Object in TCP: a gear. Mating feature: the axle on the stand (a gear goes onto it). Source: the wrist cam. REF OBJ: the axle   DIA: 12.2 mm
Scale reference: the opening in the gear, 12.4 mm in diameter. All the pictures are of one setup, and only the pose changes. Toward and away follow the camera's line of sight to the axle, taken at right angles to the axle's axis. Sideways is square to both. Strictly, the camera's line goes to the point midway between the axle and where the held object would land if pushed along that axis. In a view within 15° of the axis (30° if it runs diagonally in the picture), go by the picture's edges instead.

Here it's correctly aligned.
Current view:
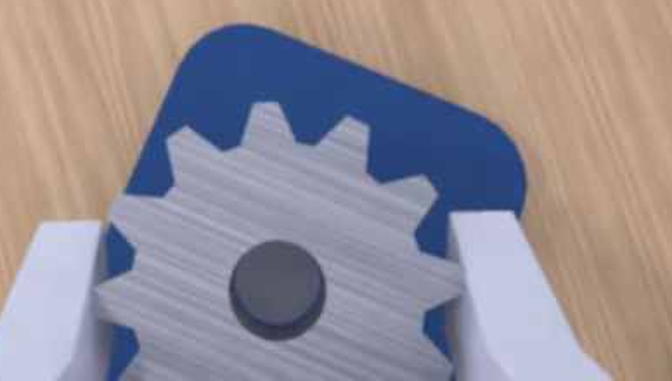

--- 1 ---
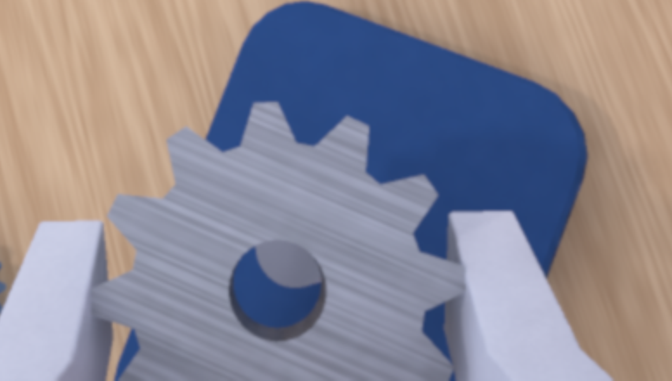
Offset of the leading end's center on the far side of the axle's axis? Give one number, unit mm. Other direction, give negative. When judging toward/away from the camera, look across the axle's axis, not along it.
-0.1

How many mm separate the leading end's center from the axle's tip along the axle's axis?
11.7 mm

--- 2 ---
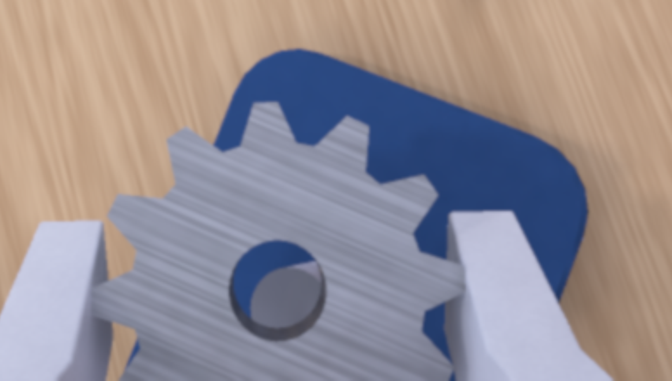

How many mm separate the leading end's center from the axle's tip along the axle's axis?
7.6 mm

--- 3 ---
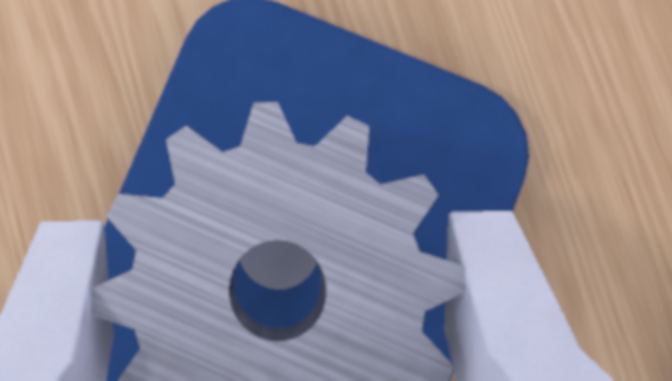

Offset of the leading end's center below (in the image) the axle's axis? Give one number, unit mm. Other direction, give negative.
4.5

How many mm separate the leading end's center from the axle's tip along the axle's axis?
Can't tell exactly when looking along the axis: about 0 to 13 mm. A look from the side would help.

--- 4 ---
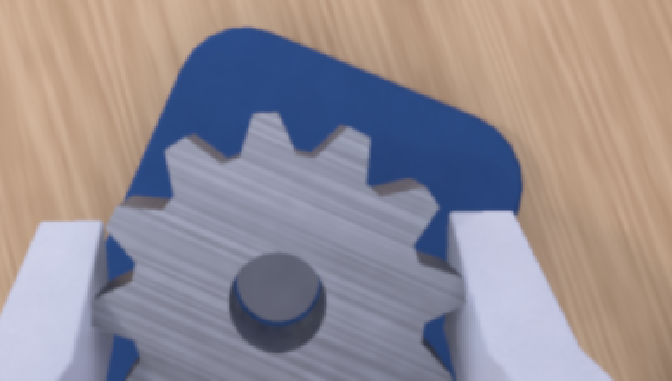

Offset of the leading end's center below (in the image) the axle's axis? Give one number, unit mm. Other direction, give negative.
-0.1

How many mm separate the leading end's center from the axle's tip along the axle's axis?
Can't tell exactly when looking along the axis: about 0 to 13 mm. A look from the side would help.

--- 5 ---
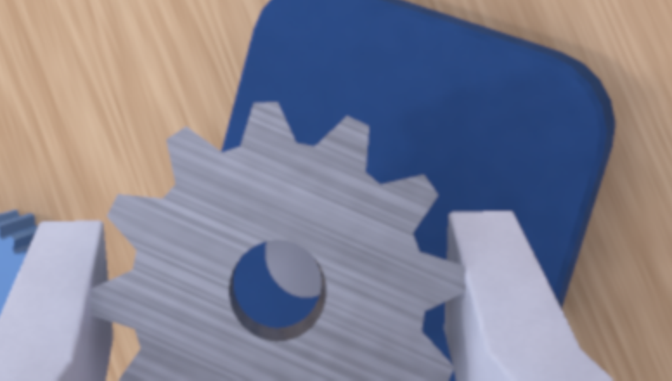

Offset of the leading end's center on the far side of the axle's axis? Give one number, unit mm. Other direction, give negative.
-1.0

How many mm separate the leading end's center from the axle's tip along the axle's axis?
11.8 mm
